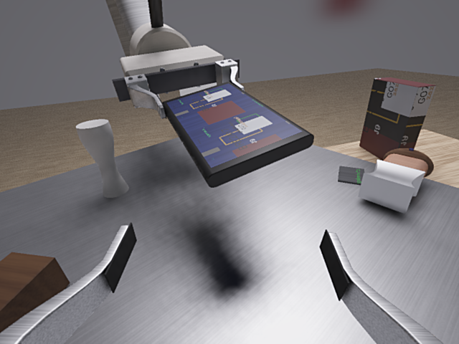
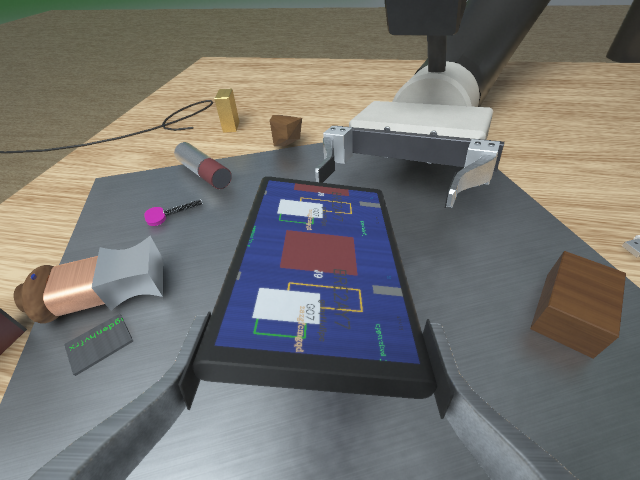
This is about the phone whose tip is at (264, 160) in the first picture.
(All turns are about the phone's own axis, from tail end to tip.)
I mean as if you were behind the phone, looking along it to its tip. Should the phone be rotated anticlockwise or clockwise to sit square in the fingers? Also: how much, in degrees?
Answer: 5.3° anticlockwise
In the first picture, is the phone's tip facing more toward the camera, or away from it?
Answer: toward
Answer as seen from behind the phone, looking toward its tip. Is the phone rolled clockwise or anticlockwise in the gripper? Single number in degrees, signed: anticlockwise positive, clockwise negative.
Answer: -5.3
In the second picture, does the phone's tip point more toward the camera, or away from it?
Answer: away
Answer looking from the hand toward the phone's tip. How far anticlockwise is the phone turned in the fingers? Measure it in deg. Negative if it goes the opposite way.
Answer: -5.3
